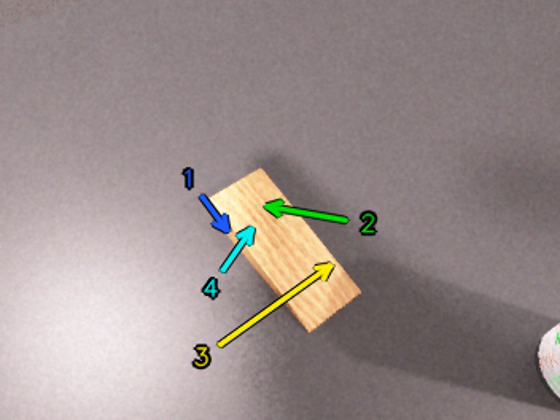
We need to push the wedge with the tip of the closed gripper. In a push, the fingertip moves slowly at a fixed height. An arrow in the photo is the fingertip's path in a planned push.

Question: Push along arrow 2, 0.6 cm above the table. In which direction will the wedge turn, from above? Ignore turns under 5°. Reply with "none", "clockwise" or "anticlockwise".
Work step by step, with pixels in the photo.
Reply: The push goes from [345, 220] to [267, 206].
In the photo, it goes mostly left.
The center of mass is at [270, 233].
The push's line passes above the center of mass.
Pushing left, above the center of mass, turns it counterclockwise.
Answer: anticlockwise
